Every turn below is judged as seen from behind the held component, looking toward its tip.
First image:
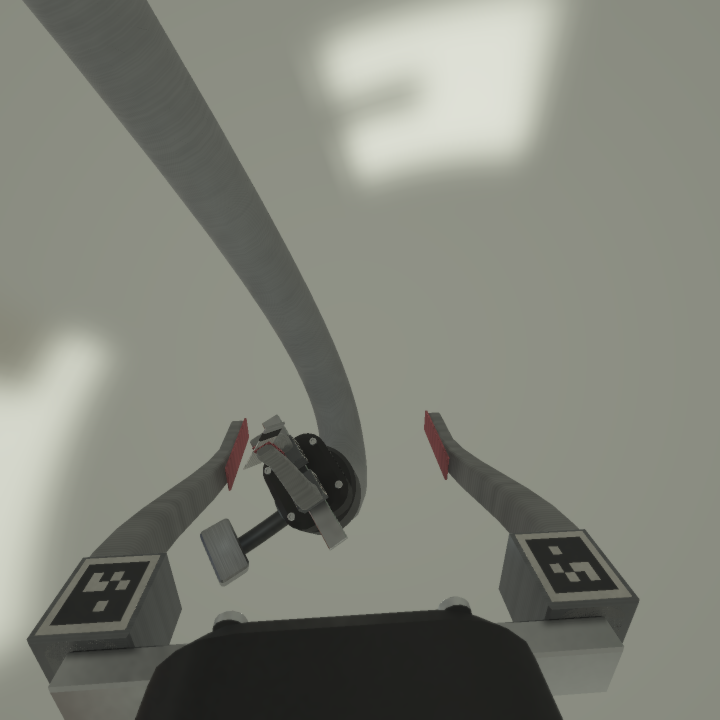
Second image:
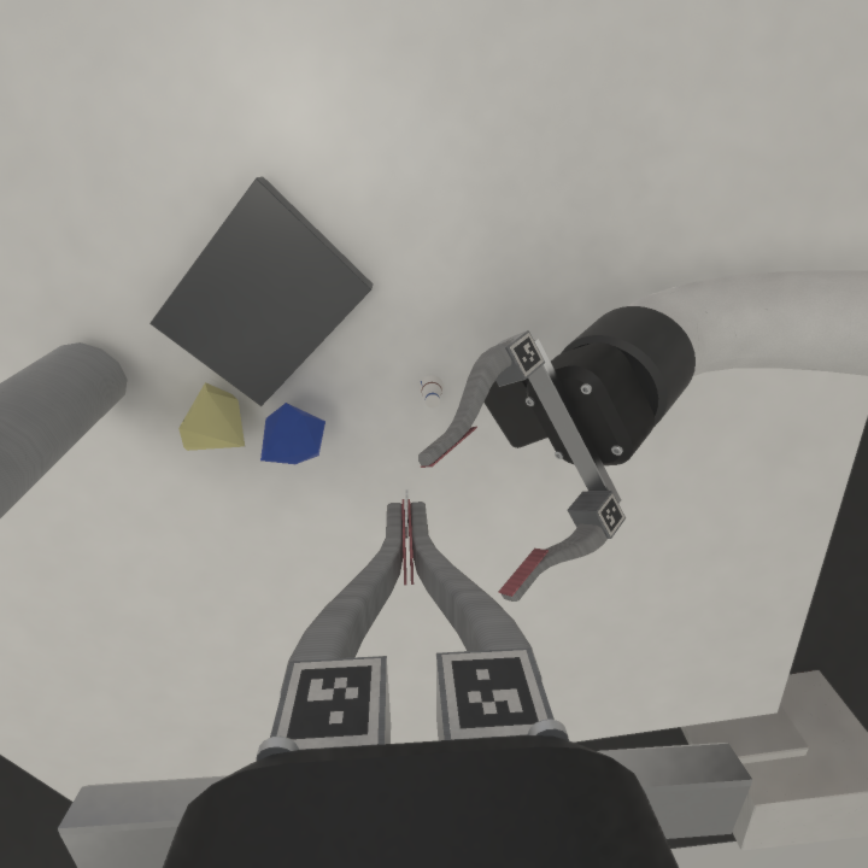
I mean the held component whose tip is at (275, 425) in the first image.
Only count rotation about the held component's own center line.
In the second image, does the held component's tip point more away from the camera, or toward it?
Away

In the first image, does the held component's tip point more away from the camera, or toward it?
Toward

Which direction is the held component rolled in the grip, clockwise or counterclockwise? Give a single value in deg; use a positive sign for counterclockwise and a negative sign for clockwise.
-3.1
